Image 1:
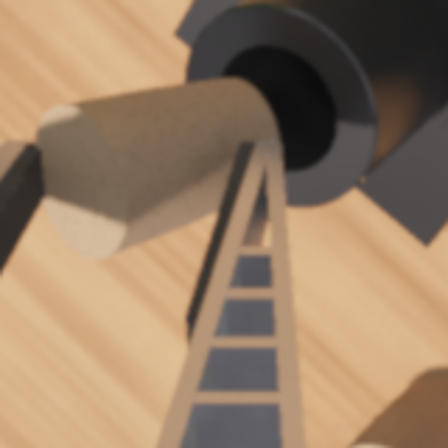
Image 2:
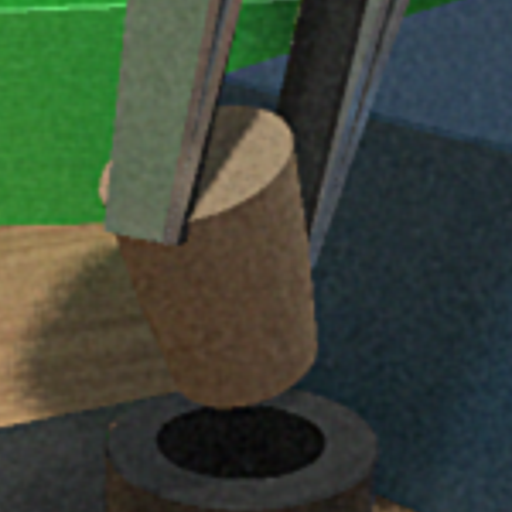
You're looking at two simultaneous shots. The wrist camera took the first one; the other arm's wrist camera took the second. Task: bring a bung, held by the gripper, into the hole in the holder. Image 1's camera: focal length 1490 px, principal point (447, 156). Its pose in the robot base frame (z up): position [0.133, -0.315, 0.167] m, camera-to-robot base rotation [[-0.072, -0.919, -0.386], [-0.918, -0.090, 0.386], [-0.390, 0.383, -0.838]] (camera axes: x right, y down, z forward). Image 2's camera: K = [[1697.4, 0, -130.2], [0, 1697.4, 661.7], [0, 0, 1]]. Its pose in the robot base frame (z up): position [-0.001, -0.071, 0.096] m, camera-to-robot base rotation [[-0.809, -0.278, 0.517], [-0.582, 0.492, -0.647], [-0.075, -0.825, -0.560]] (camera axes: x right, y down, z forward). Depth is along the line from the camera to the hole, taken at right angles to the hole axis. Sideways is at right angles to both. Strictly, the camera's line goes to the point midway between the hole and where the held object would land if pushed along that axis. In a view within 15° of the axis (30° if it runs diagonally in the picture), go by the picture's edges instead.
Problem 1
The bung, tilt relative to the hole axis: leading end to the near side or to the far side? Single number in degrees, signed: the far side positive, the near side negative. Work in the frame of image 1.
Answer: -12

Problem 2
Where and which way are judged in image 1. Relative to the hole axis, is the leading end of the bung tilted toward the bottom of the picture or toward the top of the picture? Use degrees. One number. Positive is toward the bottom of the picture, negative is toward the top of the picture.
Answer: 16

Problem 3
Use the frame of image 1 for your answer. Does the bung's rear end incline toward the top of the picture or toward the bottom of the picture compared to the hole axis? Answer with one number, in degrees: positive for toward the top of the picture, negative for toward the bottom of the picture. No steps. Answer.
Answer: 16
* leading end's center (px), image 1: (240, 136)
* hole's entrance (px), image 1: (277, 109)
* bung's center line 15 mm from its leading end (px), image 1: (141, 164)
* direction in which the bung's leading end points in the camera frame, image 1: [0.67, -0.23, 0.70]
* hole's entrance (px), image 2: (240, 440)
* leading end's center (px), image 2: (243, 358)
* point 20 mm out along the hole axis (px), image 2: (249, 258)
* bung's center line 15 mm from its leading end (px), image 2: (213, 239)
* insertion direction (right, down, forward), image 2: [0.07, 0.83, 0.56]
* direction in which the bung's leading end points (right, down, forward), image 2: [0.35, 0.65, 0.68]
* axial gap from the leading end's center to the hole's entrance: 9.3 mm
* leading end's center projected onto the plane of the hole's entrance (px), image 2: (239, 440)
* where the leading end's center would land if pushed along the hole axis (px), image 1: (276, 109)

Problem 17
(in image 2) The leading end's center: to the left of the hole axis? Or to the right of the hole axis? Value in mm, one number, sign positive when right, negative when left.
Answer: -0.1

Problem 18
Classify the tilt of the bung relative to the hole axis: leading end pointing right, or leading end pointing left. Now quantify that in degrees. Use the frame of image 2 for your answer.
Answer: right, 13°

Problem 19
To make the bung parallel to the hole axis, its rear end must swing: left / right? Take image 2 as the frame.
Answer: right
